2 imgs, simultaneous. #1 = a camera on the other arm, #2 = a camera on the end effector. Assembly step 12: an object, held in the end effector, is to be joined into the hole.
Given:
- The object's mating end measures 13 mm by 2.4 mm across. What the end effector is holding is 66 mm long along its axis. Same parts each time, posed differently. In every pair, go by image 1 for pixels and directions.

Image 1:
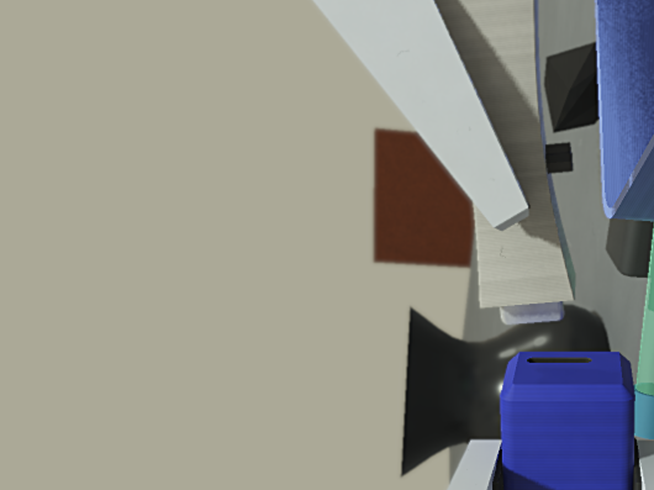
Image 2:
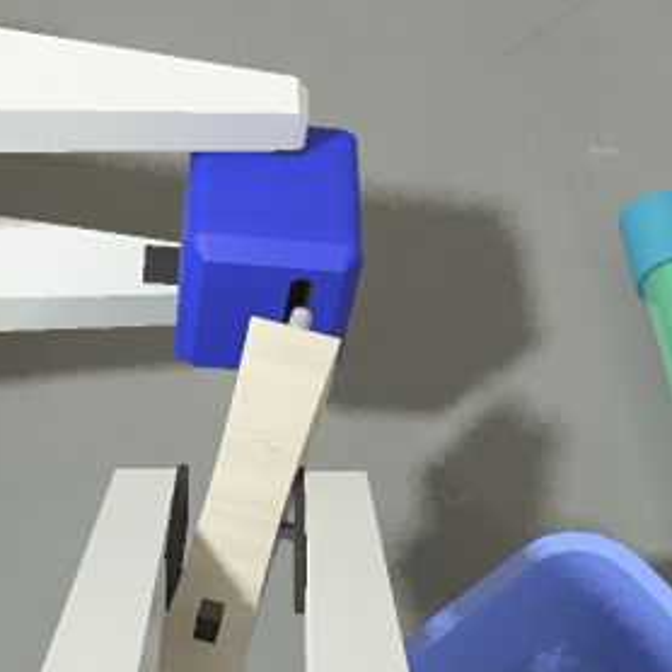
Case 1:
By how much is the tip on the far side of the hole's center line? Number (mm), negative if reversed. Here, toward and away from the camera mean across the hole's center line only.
0
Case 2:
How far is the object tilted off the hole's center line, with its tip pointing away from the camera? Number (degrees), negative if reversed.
12
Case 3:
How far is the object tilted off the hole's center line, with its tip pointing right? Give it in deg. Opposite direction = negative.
6

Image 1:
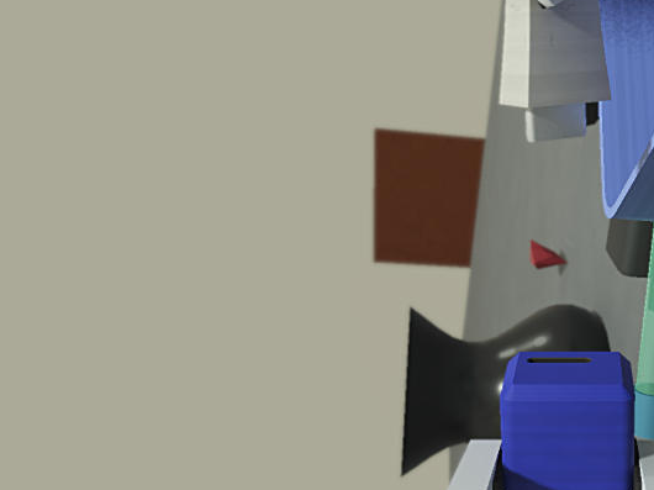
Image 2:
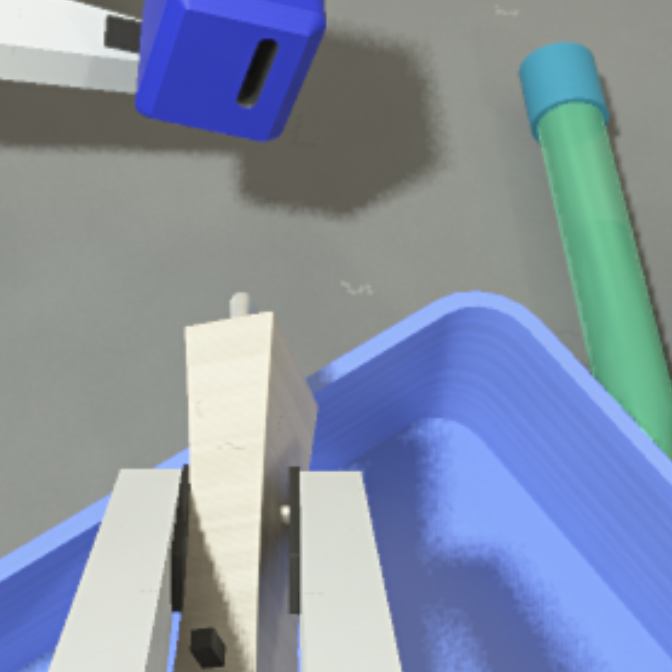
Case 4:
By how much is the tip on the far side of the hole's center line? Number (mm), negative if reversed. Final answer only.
0
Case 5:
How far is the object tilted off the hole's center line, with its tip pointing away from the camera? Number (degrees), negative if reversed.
2
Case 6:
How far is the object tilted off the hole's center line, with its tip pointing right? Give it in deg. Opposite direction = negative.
1

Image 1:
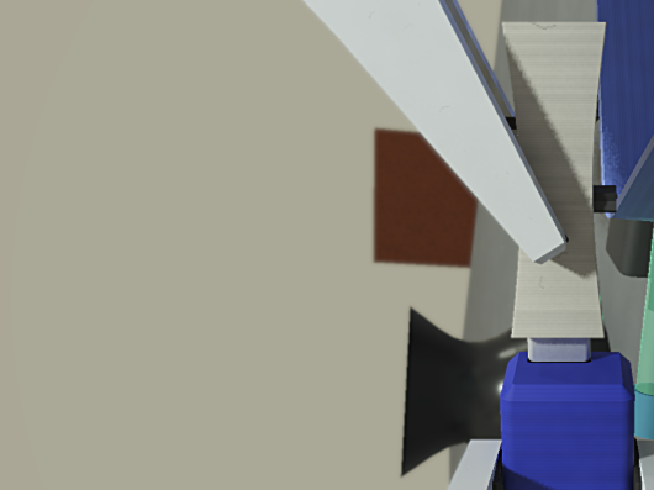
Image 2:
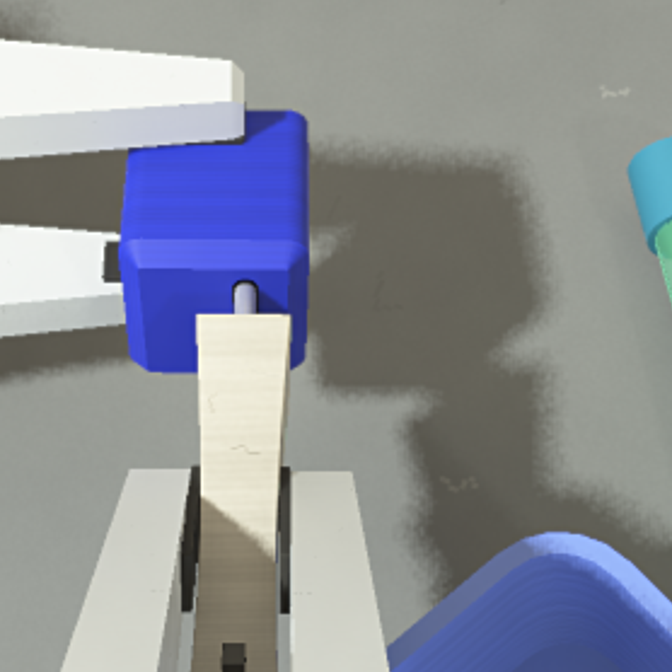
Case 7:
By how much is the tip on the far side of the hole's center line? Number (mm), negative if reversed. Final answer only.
0
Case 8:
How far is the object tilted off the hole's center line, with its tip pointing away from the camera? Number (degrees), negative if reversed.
0
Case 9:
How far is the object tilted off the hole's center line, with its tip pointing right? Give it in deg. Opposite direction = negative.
0

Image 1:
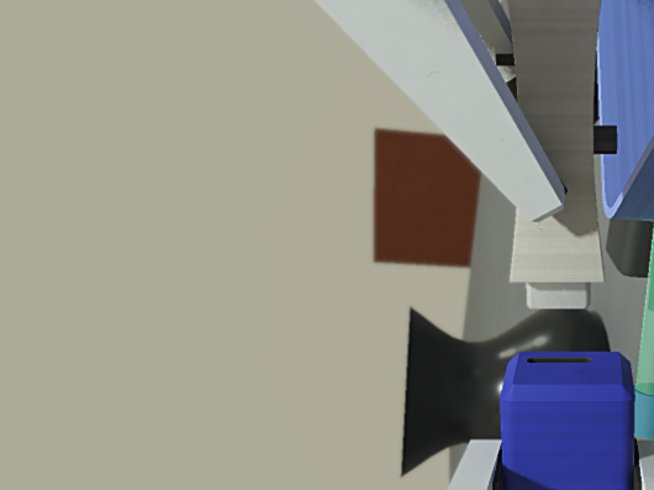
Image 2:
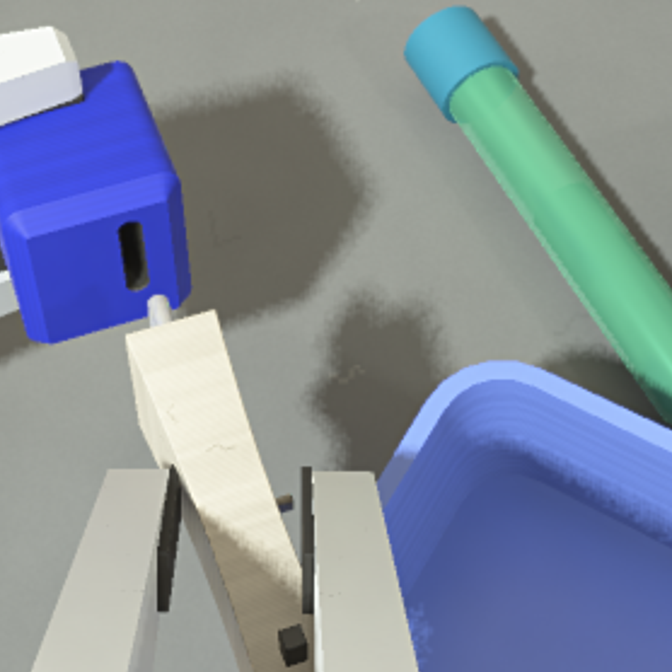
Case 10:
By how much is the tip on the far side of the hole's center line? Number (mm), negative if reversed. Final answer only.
0
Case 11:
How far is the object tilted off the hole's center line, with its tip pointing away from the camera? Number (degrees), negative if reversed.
0
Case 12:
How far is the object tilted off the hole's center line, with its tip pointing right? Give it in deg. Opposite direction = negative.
0

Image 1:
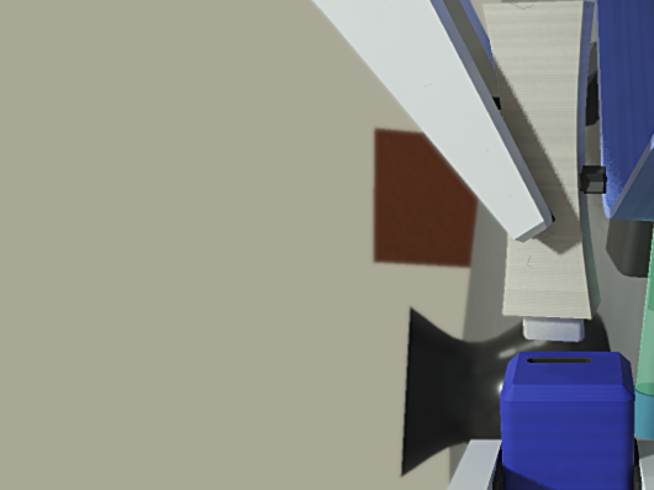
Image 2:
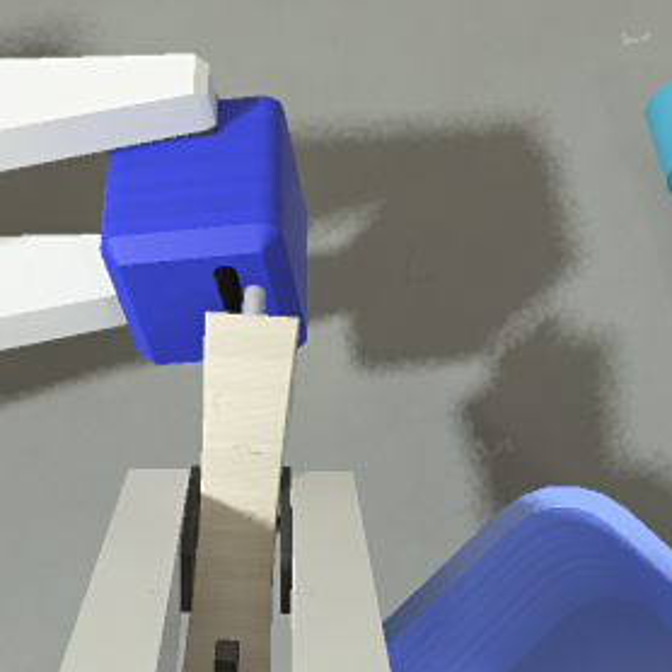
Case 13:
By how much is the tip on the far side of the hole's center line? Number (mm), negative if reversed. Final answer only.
3
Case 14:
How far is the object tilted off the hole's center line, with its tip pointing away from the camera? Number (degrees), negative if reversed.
2
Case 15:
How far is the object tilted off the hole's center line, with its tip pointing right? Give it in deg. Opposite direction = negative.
2
